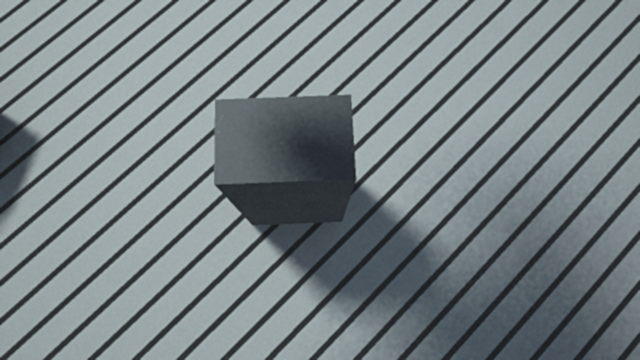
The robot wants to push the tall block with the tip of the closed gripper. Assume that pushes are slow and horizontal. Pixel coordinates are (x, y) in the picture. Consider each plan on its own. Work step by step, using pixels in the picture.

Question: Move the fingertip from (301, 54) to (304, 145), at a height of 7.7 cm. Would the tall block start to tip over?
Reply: Center of mass: (291, 173)
The push is 7.7 cm up, and the edge of the base is 1.6 cm past the center of mass.
Tipping takes table friction over about 0.2, and most tables have more.
Answer: Yes

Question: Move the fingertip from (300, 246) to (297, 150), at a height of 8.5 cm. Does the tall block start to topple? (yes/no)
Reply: Center of mass: (291, 173)
The push is 8.5 cm up, and the edge of the base is 1.5 cm past the center of mass.
Tipping takes table friction over about 0.2, and most tables have more.
Answer: yes
